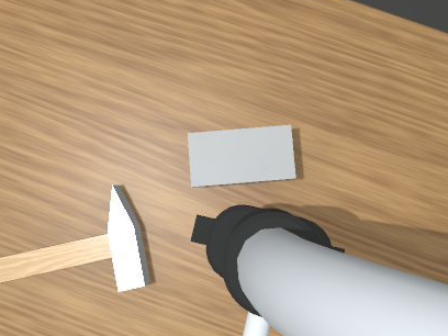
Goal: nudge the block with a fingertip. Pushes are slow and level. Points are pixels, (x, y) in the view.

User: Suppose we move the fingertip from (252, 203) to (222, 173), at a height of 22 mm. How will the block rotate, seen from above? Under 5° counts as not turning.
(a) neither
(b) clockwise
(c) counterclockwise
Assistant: b
